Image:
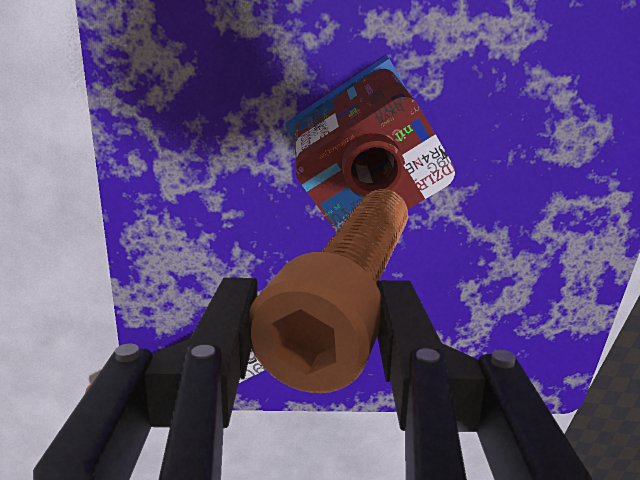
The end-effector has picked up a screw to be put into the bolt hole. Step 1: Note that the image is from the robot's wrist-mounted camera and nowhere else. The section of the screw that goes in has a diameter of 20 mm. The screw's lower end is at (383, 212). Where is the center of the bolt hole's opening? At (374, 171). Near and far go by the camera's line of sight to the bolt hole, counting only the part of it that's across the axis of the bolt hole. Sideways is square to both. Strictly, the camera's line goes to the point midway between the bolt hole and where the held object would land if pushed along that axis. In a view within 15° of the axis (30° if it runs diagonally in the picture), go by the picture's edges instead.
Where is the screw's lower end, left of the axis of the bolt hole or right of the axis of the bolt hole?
Left
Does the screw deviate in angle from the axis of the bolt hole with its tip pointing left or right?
Right
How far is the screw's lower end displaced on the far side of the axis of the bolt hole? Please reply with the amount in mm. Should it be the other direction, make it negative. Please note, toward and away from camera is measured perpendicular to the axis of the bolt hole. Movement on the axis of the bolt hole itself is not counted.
+2.1
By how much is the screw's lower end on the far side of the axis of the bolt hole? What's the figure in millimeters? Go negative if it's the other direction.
+2.1
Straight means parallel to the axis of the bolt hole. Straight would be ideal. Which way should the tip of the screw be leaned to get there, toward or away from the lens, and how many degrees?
Toward the lens, 13°
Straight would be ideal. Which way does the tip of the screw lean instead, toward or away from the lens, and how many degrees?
Away from the lens, 13°
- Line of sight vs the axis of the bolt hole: 23°
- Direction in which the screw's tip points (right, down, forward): [0.29, -0.35, 0.89]
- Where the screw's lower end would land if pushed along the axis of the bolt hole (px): (371, 176)
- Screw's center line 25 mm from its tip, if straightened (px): (394, 242)
